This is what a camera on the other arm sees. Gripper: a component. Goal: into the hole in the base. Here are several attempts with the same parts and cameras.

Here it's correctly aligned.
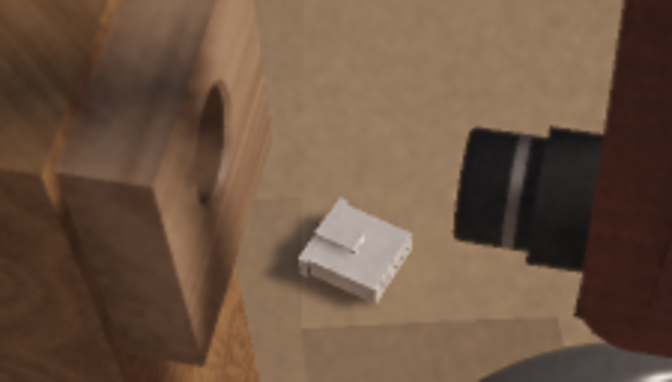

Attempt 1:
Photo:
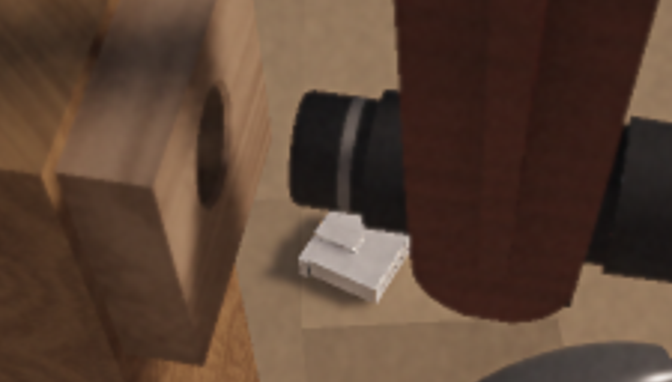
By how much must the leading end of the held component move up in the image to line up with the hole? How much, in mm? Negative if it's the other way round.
-1.2
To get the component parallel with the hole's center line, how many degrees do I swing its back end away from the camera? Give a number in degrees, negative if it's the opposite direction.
0

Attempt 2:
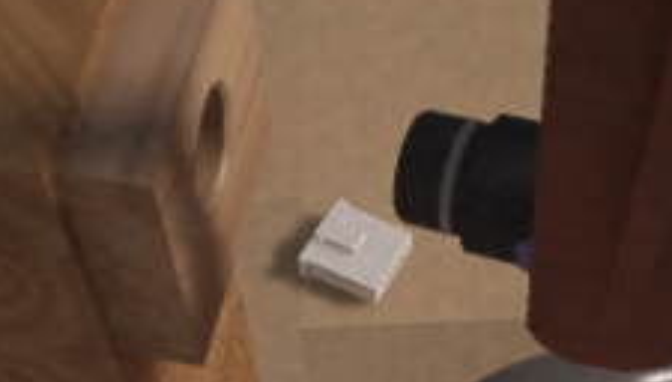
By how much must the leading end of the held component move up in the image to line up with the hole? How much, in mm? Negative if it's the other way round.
-1.0
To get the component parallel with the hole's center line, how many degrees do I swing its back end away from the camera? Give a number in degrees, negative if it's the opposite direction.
12

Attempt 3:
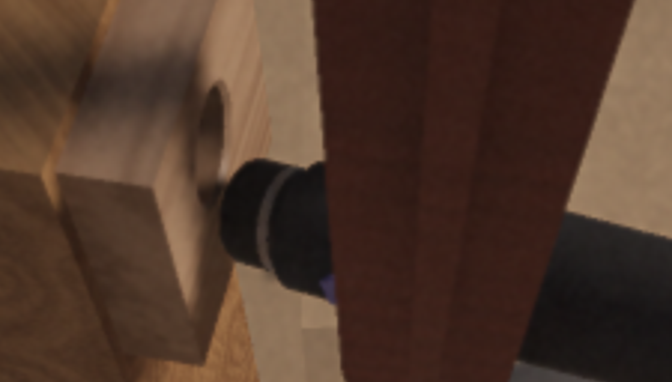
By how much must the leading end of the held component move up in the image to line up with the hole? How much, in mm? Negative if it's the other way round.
6.4
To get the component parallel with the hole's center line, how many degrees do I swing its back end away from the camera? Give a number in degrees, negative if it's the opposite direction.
19

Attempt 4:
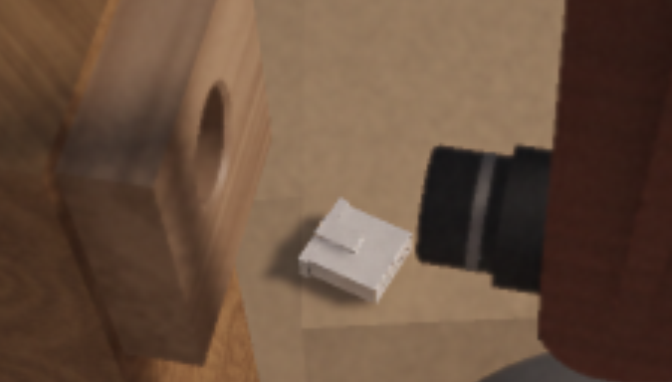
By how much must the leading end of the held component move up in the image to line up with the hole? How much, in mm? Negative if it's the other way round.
2.6
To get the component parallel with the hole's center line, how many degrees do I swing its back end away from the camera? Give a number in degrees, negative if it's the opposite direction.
0

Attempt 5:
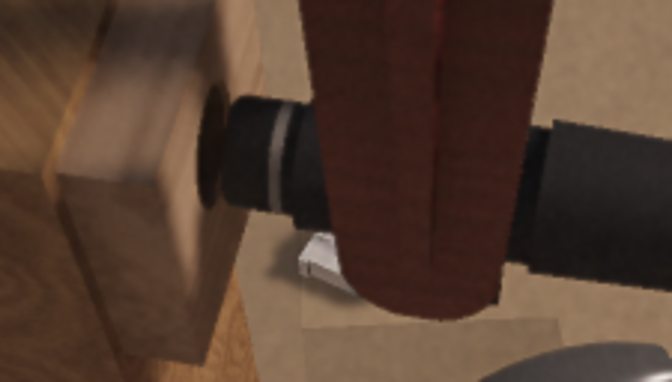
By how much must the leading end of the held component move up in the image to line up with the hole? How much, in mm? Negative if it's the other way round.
0.1
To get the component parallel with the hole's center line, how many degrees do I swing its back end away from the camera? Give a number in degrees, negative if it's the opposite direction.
0

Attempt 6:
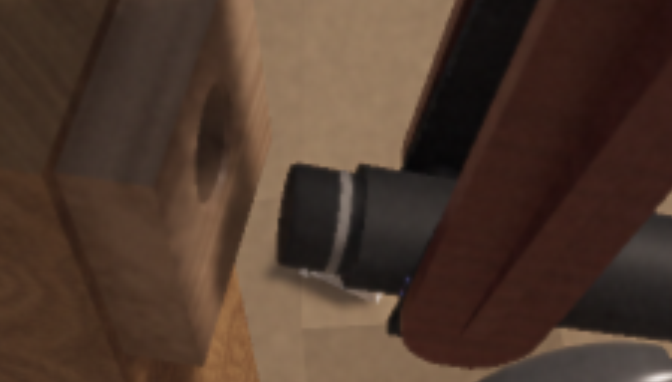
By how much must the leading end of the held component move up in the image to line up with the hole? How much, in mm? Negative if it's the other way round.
6.3
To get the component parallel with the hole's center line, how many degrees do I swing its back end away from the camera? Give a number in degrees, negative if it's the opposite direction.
-19

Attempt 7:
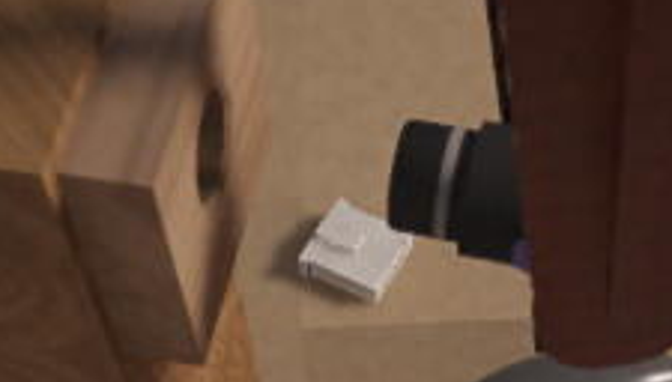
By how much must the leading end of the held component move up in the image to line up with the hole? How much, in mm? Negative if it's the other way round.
0.0
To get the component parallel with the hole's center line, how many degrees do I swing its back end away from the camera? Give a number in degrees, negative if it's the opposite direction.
2
